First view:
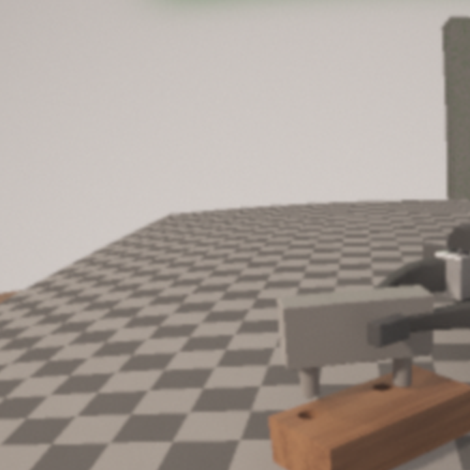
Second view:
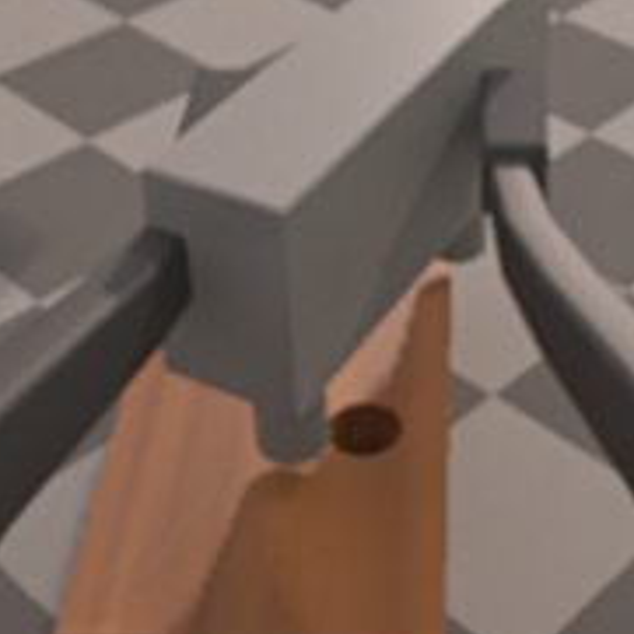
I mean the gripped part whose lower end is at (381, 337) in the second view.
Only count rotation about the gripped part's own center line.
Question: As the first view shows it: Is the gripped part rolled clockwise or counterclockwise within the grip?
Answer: clockwise
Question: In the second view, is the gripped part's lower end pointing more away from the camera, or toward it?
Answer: away
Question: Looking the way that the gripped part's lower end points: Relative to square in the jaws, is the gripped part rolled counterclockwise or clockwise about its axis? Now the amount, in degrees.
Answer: 27° clockwise
